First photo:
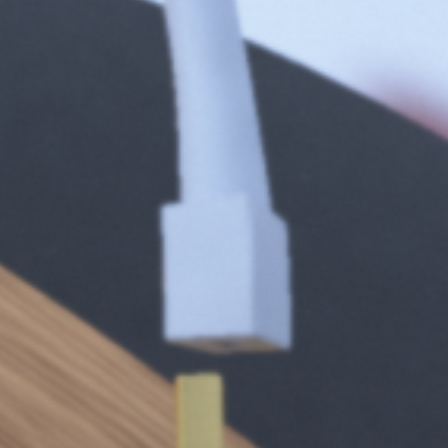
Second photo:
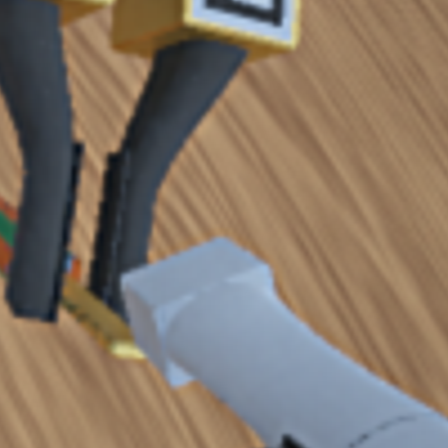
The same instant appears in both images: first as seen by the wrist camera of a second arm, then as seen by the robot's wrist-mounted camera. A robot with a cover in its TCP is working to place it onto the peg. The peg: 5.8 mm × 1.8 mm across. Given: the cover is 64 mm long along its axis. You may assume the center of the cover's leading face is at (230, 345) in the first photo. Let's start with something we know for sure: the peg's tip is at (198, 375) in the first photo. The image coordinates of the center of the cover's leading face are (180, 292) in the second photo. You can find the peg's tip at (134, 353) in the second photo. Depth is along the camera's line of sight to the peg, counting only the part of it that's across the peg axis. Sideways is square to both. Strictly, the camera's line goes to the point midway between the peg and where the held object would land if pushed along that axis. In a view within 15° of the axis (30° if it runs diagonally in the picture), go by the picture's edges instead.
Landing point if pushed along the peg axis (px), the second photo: (171, 285)
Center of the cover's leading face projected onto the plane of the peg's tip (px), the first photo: (232, 372)
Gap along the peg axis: 2.4 mm
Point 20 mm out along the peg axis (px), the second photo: (211, 425)
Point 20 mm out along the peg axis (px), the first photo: (179, 176)
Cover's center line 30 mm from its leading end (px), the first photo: (206, 35)
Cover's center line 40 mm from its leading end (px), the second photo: (350, 438)

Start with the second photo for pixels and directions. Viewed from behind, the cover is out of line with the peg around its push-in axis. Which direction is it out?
Counterclockwise

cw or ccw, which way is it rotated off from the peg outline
ccw

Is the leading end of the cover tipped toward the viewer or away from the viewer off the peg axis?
Away

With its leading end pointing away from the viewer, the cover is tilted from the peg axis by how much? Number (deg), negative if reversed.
4.6
